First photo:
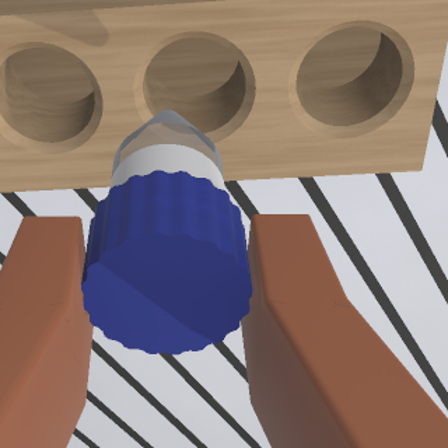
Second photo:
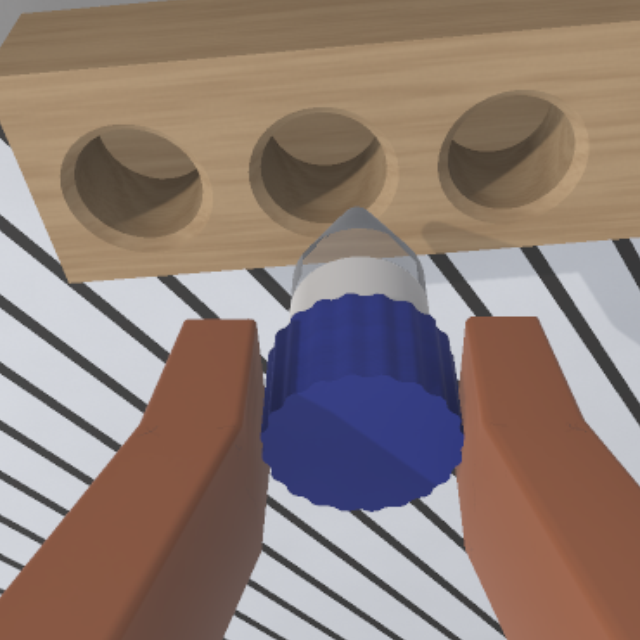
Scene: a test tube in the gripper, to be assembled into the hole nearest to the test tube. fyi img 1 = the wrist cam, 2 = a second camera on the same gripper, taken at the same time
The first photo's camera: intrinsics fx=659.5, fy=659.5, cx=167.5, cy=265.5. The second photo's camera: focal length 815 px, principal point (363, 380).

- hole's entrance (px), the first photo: (194, 92)
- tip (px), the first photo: (168, 120)
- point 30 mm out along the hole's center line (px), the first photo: (196, 165)
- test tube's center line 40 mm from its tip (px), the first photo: (166, 254)
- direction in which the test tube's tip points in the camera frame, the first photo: [0.00, -0.67, 0.74]
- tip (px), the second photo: (357, 219)
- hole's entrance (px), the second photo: (324, 177)
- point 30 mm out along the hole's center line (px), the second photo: (324, 288)
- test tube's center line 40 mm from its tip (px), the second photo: (361, 391)
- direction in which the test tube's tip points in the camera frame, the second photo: [-0.02, -0.69, 0.72]
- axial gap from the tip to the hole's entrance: 13 mm
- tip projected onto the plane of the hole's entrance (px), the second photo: (354, 176)
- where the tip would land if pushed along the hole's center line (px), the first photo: (169, 92)
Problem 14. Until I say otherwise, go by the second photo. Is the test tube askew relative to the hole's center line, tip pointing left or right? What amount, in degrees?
right, 1°
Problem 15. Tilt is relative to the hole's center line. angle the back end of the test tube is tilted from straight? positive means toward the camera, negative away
+3°
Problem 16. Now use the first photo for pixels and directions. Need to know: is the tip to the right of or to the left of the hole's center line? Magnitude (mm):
left, 5 mm
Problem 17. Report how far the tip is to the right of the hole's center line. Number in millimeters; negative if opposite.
-5
